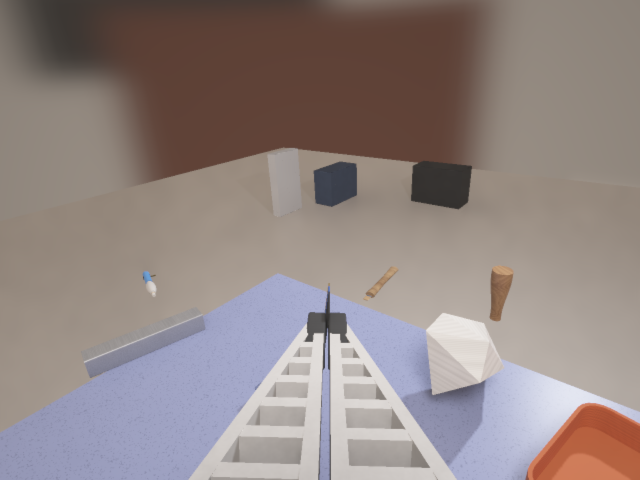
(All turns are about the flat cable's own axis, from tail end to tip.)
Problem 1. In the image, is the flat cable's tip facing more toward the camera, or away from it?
away
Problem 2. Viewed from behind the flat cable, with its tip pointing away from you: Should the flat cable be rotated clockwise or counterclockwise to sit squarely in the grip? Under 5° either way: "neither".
counterclockwise
